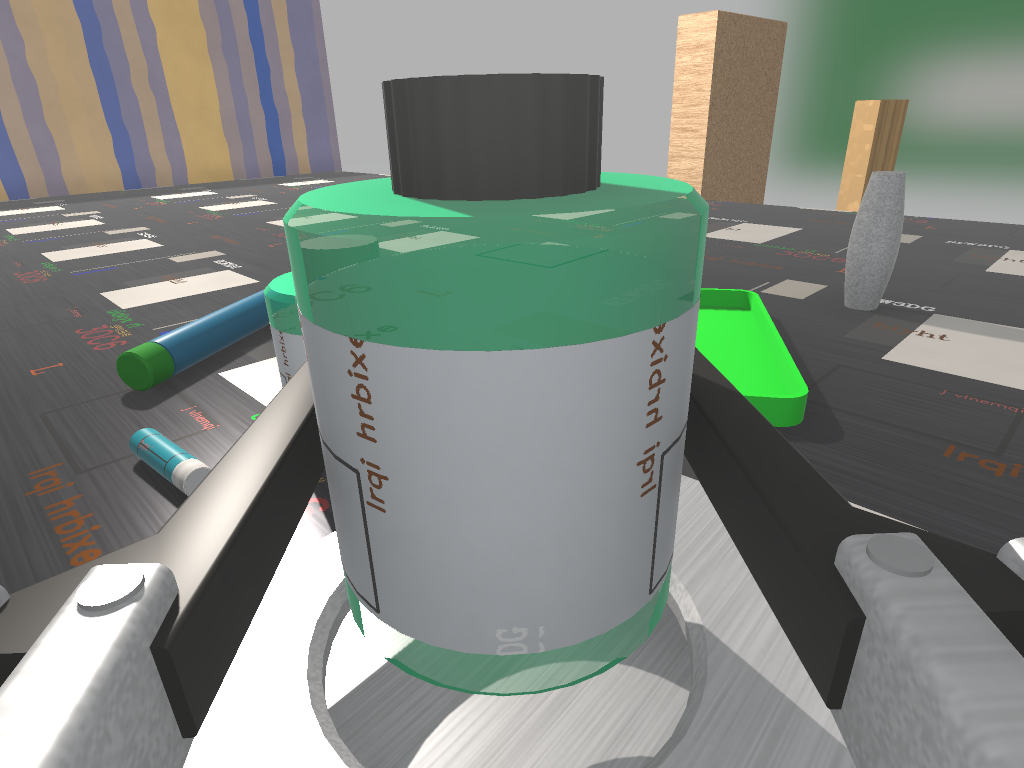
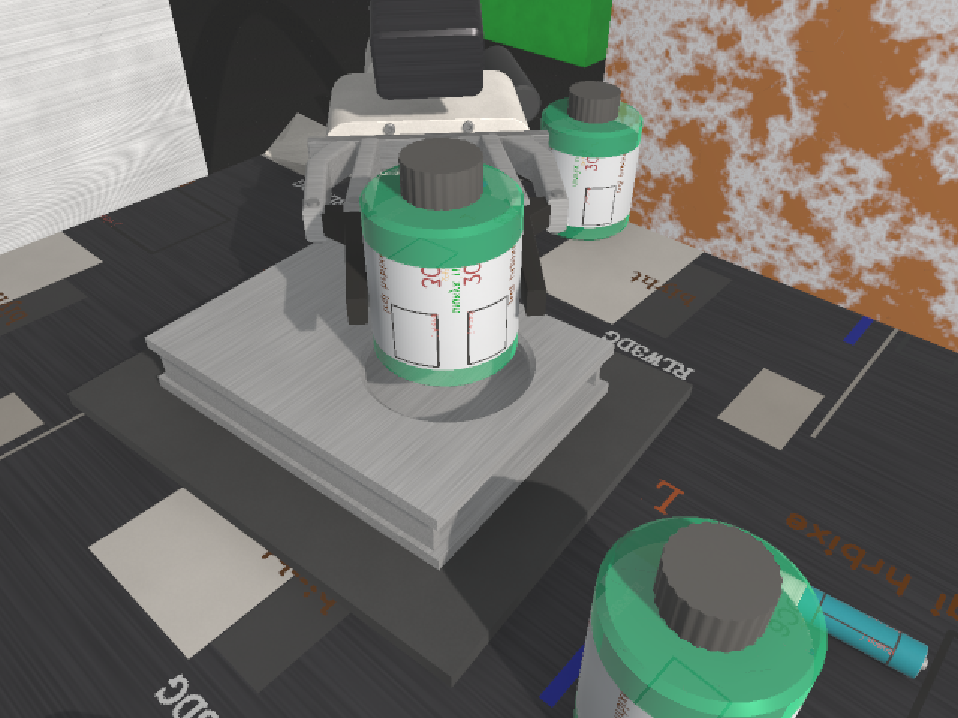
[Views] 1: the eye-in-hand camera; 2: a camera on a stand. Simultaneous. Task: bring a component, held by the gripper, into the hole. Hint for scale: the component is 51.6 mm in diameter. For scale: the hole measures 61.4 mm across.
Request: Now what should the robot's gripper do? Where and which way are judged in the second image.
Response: It's lined up and straight, so slide it straight in.
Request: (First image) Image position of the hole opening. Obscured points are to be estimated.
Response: [507, 620]
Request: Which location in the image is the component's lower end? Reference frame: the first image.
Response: [508, 568]
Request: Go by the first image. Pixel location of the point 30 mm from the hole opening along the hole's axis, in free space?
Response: [501, 468]
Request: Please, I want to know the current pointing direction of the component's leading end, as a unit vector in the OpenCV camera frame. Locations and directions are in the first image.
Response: [0.02, 0.91, 0.41]
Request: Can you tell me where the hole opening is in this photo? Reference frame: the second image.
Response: [447, 361]
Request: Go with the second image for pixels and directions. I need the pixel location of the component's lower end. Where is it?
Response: [446, 343]
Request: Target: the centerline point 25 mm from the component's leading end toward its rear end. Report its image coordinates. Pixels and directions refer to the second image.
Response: [444, 285]
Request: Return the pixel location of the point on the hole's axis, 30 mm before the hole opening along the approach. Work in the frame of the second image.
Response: [446, 294]
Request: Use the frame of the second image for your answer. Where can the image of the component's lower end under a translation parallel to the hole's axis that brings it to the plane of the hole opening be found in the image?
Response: [446, 364]
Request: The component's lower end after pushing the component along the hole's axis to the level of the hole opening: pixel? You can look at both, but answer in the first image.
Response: [510, 613]
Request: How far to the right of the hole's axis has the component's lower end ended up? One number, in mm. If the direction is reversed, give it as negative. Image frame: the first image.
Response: 0.6
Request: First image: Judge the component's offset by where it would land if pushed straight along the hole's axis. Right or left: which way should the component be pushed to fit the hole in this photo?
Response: It should be pushed to the left.
